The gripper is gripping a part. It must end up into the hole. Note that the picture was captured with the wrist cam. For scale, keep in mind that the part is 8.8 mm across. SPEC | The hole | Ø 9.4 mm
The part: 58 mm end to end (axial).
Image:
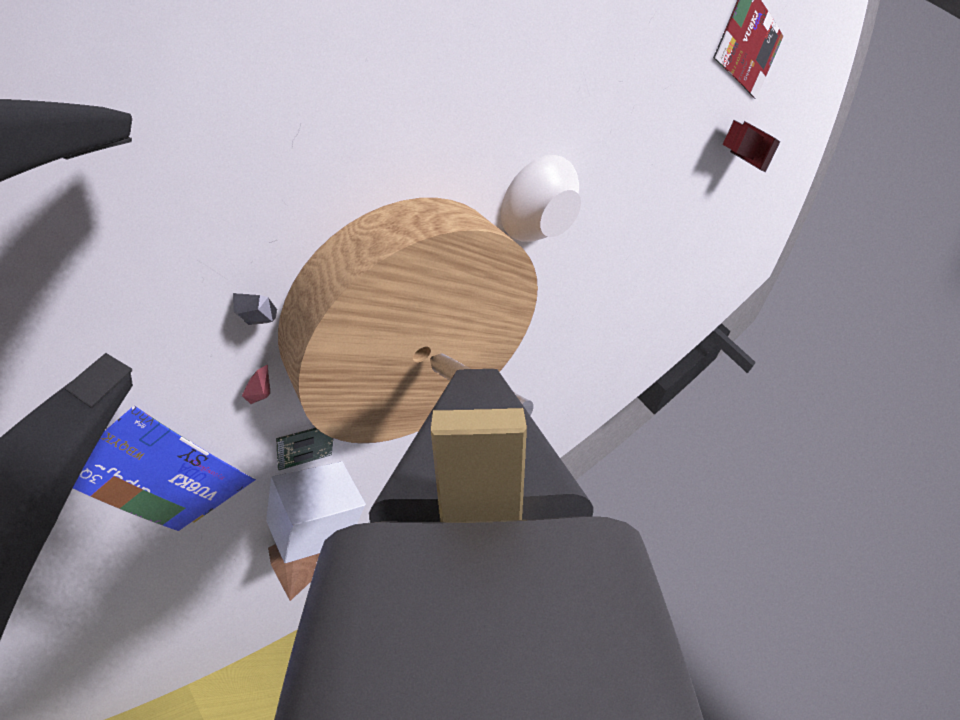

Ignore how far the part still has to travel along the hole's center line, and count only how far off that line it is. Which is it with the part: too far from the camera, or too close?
Too far from the camera, 1.3 mm.

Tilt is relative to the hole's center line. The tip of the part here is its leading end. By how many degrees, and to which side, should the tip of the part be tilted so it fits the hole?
14.6° to the right

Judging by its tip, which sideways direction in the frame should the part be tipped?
Right

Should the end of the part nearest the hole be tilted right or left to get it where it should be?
right

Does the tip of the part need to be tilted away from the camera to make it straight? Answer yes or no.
no

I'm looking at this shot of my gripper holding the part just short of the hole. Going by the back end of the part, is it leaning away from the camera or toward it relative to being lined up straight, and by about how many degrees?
Toward the camera, 16.6°

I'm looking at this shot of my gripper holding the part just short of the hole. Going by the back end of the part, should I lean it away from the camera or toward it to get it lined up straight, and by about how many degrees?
Away from the camera, 16.6°

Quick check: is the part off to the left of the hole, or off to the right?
It's off to the right.

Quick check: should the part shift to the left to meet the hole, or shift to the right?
It should shift to the left.

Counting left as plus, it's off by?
-2.6 mm
